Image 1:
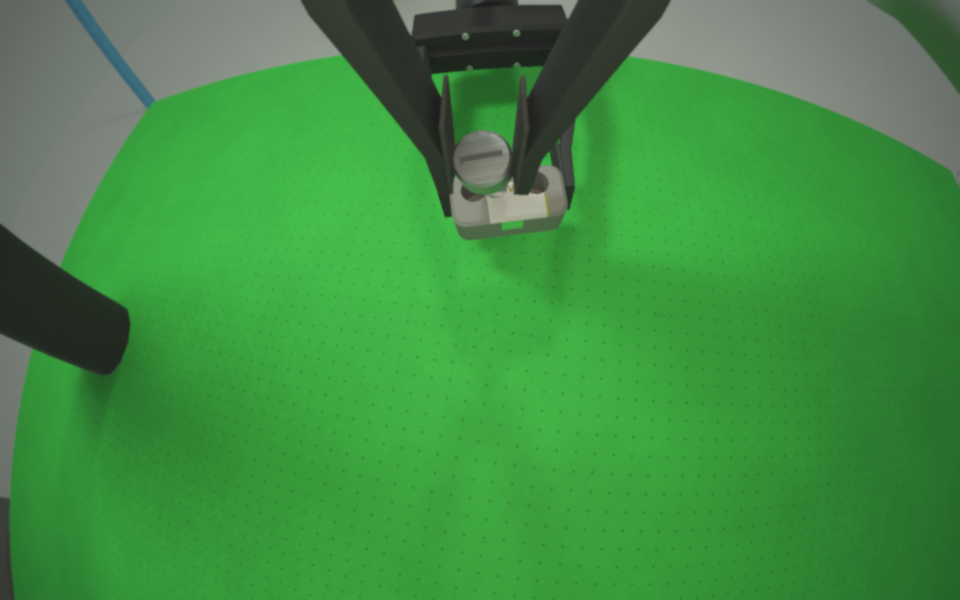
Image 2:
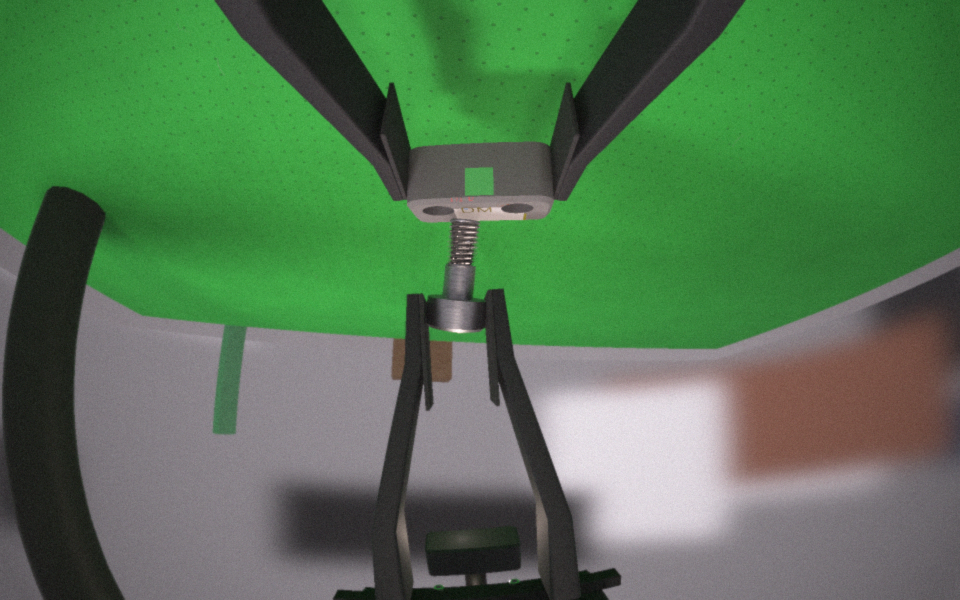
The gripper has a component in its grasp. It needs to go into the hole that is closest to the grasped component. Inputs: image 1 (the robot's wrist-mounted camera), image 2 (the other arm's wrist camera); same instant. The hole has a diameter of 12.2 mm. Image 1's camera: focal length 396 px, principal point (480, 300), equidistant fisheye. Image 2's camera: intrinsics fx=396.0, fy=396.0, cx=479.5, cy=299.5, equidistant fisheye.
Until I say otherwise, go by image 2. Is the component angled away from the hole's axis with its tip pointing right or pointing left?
Right
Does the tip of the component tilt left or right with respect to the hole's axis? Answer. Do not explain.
Right
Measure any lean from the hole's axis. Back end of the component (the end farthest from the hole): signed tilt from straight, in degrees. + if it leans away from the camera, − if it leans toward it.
10°
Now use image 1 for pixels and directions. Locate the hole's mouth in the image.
(473, 190)
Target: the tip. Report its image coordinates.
(494, 186)
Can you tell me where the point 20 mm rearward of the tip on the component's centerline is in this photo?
(488, 173)
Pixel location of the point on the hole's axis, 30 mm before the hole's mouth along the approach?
(468, 159)
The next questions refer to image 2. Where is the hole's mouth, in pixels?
(438, 211)
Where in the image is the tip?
(465, 220)
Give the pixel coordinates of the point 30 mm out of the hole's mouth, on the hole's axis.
(438, 289)
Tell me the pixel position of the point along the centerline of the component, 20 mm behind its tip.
(459, 273)
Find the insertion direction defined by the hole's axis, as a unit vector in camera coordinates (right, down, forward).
[-0.01, -1.00, 0.08]
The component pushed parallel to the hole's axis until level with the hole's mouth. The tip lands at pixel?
(465, 210)
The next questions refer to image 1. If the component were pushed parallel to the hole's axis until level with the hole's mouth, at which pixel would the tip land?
(495, 189)
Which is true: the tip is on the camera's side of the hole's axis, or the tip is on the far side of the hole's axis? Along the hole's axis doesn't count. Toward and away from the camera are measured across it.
Camera's side
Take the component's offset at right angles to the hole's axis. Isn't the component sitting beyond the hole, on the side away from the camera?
No
